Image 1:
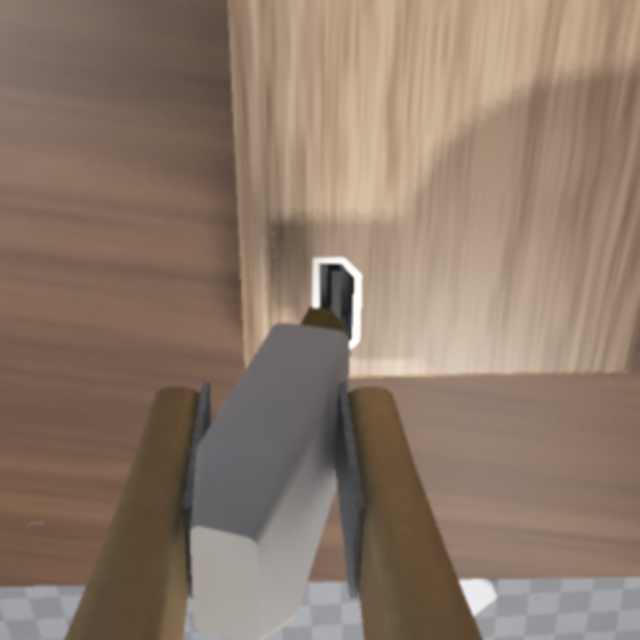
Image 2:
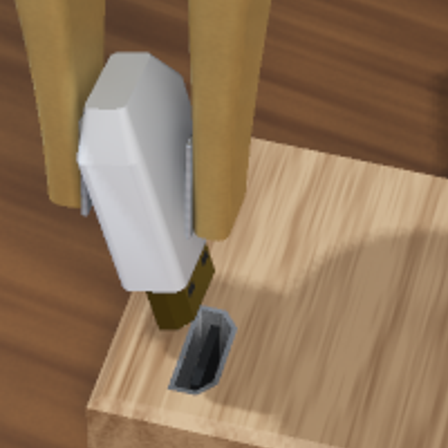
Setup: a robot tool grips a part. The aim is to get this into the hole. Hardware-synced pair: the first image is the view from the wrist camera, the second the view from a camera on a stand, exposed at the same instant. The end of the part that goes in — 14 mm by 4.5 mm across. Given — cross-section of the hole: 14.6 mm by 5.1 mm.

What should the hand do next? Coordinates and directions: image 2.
Tilt the part's tail end 14.9° right and 7.6° toward the camera, pivoting on its leading end. Shift the part 2 mm right. Then guide it straight in.
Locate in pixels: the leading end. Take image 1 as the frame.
(326, 357)
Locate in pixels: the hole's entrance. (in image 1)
(336, 308)
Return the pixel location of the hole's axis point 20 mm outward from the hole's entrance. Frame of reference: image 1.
(350, 395)
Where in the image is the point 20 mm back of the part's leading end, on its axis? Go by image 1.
(283, 454)
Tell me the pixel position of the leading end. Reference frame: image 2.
(190, 296)
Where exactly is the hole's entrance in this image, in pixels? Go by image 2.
(205, 351)
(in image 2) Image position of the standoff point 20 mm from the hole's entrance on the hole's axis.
(207, 256)
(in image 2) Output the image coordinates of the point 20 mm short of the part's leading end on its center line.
(152, 184)
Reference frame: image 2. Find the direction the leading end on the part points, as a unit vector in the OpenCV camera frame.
[0.19, 0.72, 0.66]
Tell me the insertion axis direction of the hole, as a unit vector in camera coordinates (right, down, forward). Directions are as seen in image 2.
[-0.08, 0.65, 0.76]
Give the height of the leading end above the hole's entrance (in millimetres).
12 mm
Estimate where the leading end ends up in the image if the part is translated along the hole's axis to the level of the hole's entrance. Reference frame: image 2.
(189, 349)
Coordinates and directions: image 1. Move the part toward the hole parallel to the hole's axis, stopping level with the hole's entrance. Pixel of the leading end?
(320, 311)
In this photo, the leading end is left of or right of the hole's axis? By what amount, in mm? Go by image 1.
Left, 2 mm
